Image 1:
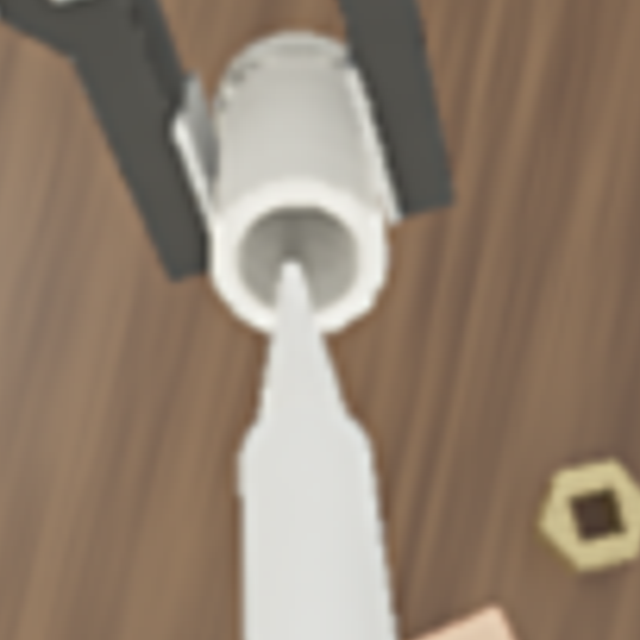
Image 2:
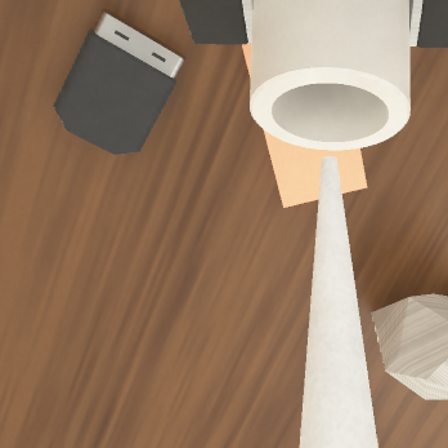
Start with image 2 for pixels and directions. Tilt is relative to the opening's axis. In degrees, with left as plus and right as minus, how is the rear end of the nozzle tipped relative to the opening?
-2.3°
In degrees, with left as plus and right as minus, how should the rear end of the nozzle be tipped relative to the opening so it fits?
+2.3°
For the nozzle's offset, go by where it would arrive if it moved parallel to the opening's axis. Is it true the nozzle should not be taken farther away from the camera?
No
